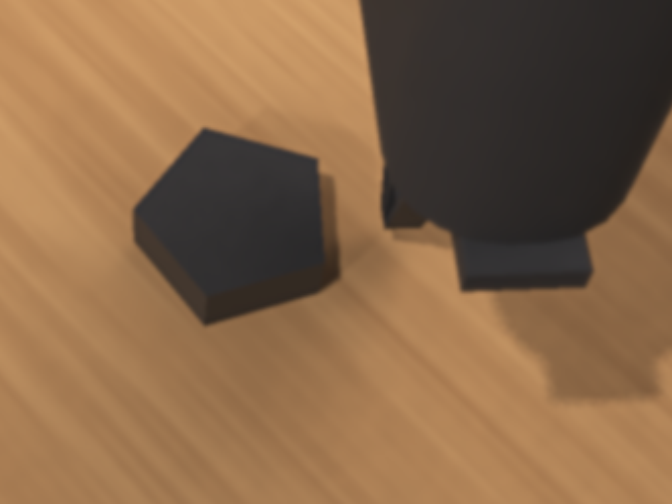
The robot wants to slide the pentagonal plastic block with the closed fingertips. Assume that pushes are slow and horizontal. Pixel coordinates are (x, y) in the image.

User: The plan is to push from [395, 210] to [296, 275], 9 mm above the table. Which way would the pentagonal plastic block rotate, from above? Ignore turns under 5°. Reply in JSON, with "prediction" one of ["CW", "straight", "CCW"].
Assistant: {"prediction": "CW"}
